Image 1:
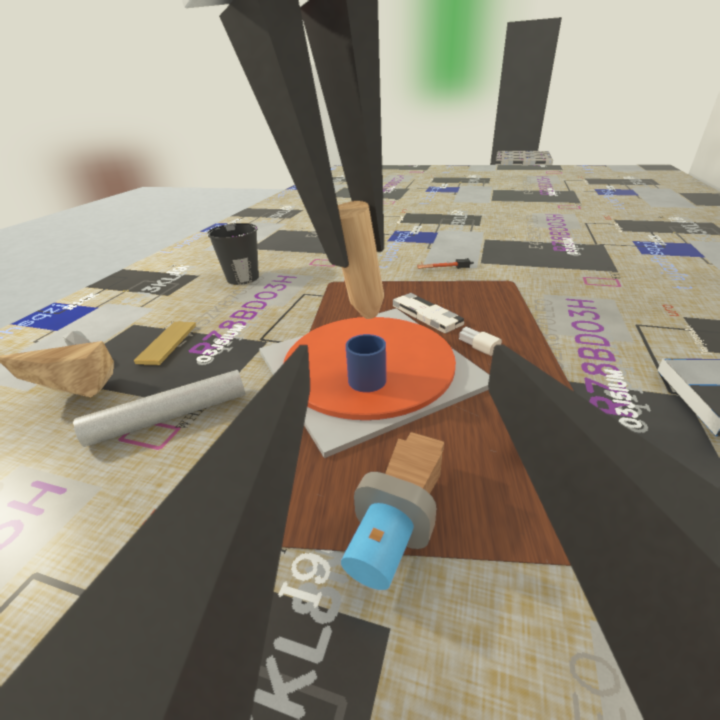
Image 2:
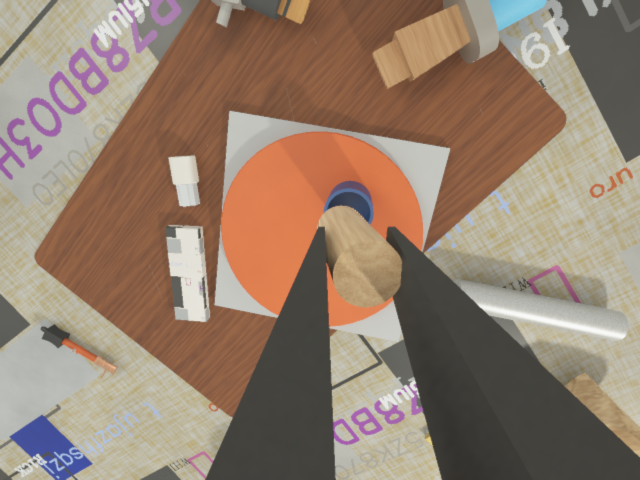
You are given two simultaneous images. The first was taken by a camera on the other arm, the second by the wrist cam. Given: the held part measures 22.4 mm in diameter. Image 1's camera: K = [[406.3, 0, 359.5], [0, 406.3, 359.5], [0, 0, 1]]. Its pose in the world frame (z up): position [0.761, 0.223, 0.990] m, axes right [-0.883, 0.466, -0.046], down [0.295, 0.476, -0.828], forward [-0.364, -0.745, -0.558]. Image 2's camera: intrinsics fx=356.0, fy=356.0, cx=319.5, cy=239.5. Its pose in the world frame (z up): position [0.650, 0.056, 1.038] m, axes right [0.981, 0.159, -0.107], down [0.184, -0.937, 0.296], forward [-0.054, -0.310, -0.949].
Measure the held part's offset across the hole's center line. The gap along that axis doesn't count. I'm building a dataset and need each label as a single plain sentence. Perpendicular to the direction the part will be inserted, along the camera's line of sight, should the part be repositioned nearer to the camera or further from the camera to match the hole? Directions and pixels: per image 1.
It should be repositioned nearer to the camera.

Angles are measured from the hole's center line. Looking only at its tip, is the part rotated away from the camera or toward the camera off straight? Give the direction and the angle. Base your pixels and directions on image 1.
Away from the camera, 8°

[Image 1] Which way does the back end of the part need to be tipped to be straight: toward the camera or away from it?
The back end needs to be tipped away from the camera.

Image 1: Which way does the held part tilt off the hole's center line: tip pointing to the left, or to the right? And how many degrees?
Right, 8°

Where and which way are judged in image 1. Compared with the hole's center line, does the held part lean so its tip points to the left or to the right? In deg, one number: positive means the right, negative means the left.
+8

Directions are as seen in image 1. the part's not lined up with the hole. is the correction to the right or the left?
to the left

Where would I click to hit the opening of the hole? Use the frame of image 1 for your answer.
x=365, y=344

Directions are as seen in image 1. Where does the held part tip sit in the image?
x=370, y=314

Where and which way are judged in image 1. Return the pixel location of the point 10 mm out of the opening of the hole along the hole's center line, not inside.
x=365, y=331

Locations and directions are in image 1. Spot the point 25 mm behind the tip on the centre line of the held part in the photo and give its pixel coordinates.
x=363, y=282

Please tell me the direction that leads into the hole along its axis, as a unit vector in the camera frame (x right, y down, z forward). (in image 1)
[0.05, 0.83, 0.56]

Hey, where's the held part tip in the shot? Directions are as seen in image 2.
x=336, y=222

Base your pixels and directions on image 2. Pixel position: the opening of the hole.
x=348, y=213

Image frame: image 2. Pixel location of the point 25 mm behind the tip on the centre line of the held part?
x=344, y=235

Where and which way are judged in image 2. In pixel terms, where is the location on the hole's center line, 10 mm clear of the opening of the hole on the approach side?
x=347, y=217

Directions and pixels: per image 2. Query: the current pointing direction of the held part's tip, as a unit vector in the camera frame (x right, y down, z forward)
[-0.09, -0.27, 0.96]

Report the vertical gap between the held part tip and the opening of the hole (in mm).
21.5 mm

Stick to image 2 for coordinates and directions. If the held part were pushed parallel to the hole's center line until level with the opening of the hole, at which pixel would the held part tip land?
x=339, y=213

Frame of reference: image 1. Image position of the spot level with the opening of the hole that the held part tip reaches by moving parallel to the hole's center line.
x=371, y=341

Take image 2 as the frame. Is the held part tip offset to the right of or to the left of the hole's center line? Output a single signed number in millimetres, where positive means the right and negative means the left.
-5.1
